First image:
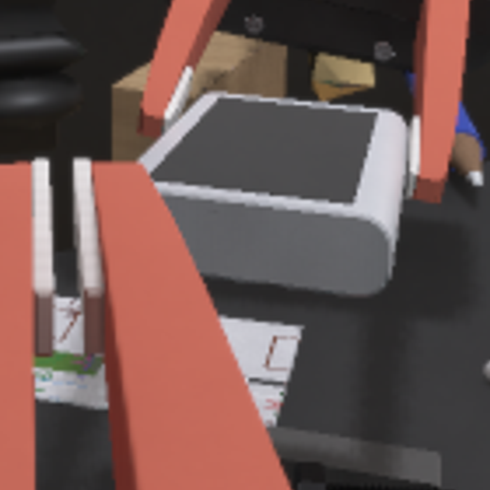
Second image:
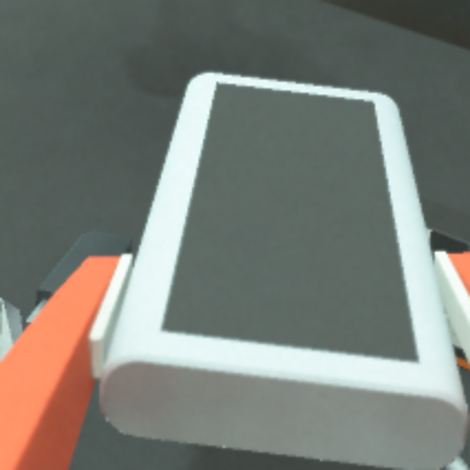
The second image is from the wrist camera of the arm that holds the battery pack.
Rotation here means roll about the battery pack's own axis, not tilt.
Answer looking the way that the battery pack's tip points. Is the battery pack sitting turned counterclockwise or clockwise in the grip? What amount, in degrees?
Clockwise, 7°
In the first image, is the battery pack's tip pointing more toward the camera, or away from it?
Toward
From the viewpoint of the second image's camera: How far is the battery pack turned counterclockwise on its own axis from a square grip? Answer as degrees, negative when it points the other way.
-7
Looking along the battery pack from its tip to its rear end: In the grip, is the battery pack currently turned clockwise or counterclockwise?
Counterclockwise
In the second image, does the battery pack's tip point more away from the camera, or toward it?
Away
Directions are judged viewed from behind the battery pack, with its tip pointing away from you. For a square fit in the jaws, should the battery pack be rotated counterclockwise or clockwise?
Counterclockwise
